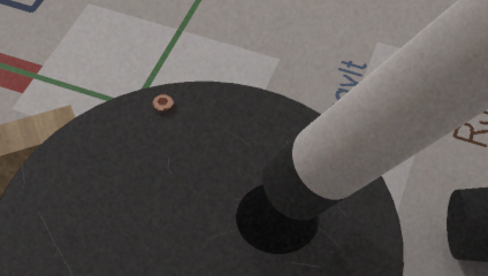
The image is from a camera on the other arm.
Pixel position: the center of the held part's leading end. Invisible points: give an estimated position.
[293, 186]
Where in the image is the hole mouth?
[278, 217]
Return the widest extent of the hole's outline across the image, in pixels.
84
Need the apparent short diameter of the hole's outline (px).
71
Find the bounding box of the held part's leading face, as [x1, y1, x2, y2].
[264, 155, 322, 217]
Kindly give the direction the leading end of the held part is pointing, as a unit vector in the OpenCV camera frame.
[-0.49, 0.35, 0.80]
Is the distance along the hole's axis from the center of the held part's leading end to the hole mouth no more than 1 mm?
No
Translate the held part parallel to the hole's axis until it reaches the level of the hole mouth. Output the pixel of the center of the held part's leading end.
[291, 211]
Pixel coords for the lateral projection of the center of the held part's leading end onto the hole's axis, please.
[279, 192]
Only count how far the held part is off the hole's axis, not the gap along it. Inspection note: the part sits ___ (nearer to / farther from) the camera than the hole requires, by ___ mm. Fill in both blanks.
Farther from, 1.9 mm
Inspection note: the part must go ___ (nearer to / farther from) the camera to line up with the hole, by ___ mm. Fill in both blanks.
Nearer to, 1.9 mm
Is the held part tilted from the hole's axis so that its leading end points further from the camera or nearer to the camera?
Further
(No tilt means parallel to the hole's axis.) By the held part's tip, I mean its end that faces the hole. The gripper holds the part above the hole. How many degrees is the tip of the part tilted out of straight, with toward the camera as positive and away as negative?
-8°
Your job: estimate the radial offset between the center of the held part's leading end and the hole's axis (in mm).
3.7
